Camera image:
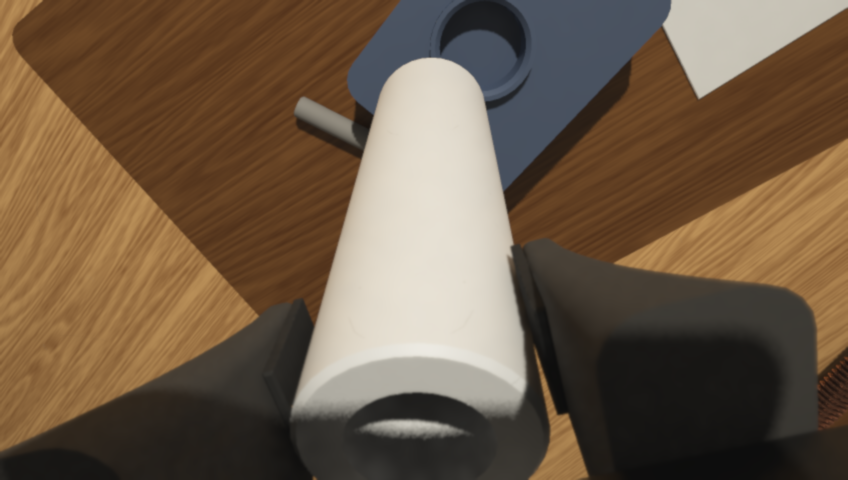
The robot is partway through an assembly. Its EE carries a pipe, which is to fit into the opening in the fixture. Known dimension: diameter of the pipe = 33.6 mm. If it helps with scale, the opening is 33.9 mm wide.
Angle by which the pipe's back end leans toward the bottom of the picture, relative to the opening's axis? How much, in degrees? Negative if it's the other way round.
8
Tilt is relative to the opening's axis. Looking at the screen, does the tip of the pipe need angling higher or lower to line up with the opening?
Lower
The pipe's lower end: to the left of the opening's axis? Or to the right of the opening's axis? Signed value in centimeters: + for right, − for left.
-2.1
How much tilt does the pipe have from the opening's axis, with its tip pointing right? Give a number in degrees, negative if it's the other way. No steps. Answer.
1
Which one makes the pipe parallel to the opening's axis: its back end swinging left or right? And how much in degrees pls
Right, 1°
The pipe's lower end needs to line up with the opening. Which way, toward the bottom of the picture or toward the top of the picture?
Up
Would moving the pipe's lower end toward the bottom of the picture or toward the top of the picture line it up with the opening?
Up
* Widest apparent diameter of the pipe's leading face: 107 px
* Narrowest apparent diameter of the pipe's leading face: 103 px
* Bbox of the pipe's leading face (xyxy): [377, 58, 484, 161]
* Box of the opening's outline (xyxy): [439, 1, 526, 92]
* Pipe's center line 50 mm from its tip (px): [428, 185]
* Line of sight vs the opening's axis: 8°
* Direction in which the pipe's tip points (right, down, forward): [0.03, -0.53, 0.84]
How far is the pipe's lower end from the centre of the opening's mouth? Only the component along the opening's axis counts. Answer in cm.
Hard to tell from nearly end-on: roughly 3.7 to 6.1 cm. A look from the side would settle it.
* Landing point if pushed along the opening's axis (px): [430, 83]
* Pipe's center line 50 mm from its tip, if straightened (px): [433, 159]
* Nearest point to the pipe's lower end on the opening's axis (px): [499, 68]
